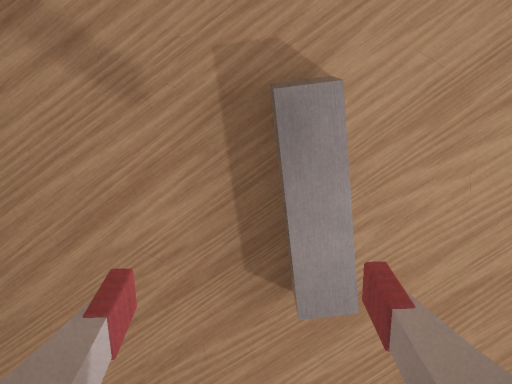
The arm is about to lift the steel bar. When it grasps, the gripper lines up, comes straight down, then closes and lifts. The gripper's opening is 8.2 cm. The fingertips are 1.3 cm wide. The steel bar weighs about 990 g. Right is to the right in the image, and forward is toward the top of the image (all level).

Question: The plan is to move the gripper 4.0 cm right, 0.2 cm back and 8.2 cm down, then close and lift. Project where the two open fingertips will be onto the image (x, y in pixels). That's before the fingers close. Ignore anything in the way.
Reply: (245, 214) and (399, 210)

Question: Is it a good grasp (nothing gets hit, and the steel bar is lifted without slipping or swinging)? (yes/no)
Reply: yes
